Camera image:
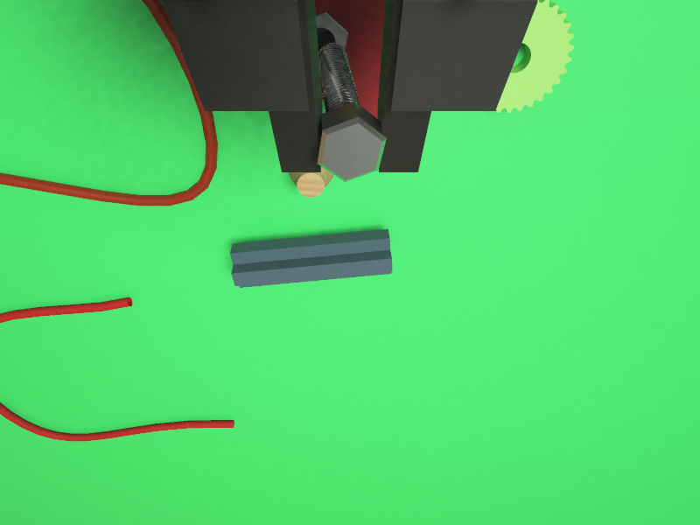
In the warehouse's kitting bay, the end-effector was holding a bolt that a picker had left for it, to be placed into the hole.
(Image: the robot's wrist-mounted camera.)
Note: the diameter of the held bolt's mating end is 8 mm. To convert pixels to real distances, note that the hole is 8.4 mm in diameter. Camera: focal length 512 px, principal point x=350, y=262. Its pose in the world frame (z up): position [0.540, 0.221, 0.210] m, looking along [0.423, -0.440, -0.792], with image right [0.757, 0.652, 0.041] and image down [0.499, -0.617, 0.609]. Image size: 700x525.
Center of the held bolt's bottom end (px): x=332, y=57
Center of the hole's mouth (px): x=321, y=43
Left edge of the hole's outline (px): x=306, y=43
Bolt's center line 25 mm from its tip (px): x=340, y=96
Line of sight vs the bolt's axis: 20 degrees
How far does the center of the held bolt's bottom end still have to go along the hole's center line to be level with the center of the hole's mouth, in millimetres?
Can't tell exactly from nearly end-on: about 2 to 19 mm. A look from the side would settle it.
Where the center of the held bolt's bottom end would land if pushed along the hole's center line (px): x=331, y=44
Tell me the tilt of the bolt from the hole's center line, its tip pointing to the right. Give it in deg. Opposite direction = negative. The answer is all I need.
-3
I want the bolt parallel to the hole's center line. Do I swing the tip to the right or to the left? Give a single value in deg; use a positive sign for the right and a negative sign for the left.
3
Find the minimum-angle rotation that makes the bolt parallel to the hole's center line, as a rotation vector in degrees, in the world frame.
[-1, -5, 0]
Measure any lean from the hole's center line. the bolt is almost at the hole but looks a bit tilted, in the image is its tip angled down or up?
its tip is angled up.
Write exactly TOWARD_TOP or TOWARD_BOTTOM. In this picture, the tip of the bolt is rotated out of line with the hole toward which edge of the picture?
TOWARD_TOP
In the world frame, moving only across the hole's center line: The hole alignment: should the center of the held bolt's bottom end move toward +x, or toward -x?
-x
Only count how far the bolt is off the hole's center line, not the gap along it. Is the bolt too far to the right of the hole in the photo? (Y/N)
Y
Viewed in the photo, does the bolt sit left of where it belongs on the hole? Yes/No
No
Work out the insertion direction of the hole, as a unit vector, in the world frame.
[0.00, 0.00, -1.00]
